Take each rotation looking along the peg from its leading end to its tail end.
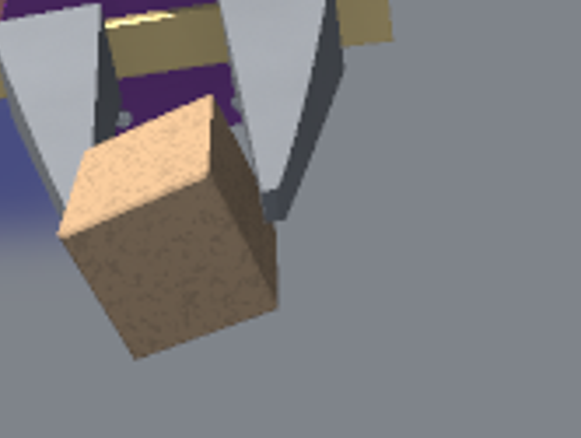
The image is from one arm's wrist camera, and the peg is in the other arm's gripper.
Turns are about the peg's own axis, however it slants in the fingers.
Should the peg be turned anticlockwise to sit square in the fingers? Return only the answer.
no
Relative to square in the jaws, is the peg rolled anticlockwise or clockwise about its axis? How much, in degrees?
anticlockwise, 18 degrees
